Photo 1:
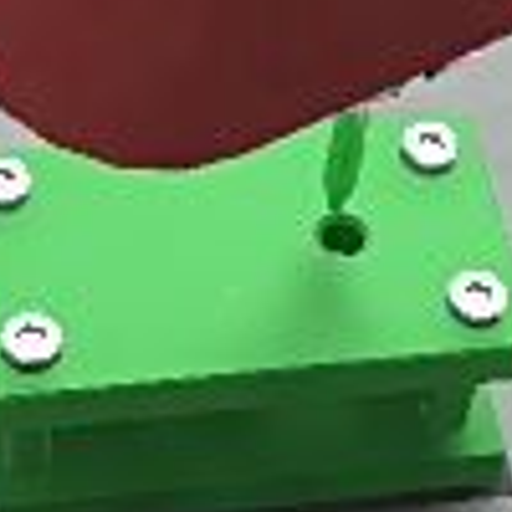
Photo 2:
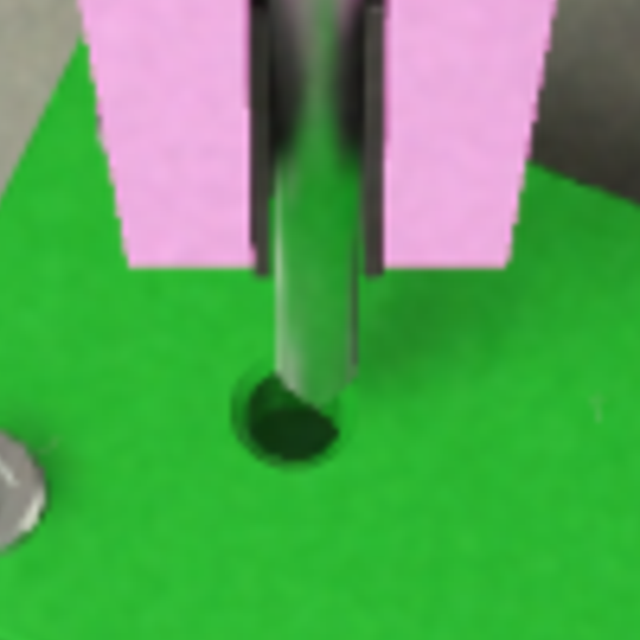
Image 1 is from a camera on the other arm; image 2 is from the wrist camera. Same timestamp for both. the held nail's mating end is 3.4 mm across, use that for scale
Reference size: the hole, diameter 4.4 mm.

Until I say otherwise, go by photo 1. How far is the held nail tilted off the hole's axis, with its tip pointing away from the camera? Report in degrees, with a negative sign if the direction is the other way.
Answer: 0
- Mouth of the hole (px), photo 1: (342, 235)
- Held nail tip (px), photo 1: (332, 215)
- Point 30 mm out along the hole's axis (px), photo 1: (388, 14)
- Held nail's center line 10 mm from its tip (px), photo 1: (347, 146)
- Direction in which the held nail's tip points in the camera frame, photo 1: [-0.11, 0.55, 0.83]
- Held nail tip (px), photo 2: (317, 404)
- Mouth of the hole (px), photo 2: (294, 409)
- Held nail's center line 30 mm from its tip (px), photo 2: (317, 119)
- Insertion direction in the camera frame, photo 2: [0.00, 0.37, 0.93]
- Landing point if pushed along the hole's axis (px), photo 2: (317, 425)
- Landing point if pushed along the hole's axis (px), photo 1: (329, 233)
